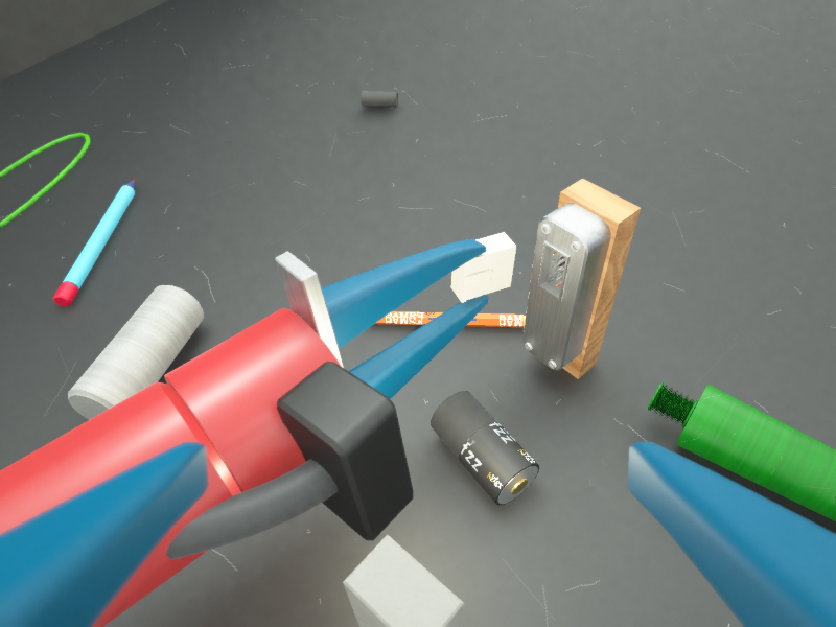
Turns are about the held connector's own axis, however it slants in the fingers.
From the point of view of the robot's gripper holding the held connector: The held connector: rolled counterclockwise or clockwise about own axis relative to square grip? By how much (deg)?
6 deg clockwise
